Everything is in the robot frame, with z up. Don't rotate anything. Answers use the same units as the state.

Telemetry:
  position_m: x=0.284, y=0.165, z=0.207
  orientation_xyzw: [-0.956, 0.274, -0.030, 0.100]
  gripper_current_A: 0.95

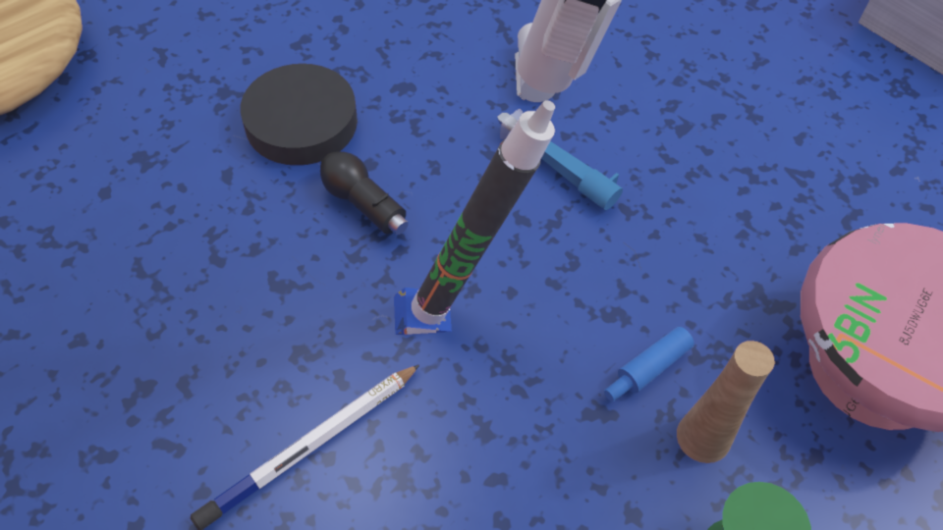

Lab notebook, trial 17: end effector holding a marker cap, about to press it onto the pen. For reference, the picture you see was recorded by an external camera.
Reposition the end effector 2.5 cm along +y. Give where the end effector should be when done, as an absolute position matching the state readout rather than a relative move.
x=0.284, y=0.190, z=0.207
